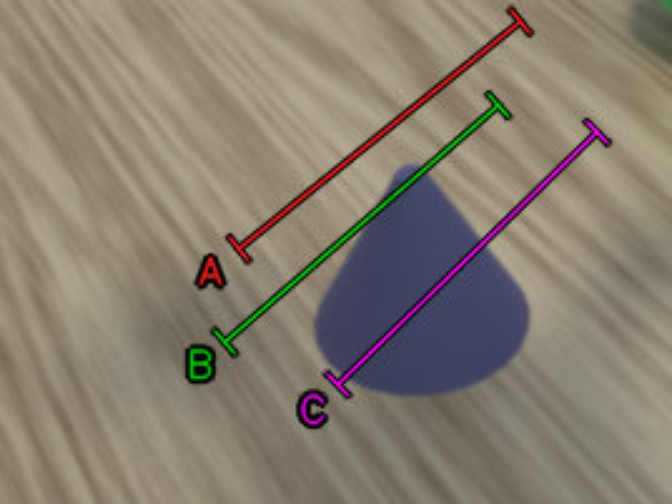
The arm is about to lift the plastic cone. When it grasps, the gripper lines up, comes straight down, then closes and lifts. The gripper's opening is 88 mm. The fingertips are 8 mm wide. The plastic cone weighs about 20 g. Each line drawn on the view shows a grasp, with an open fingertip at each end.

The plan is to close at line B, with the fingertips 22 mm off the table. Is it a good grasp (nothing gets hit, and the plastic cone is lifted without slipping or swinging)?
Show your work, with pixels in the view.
Open fingertips: (224, 342) and (498, 105)
Way in: clear.
The fingers overlap it by 7 mm from their tips.
They meet a corner or a slope.
That's too steep for friction to hold.
Answer: No.
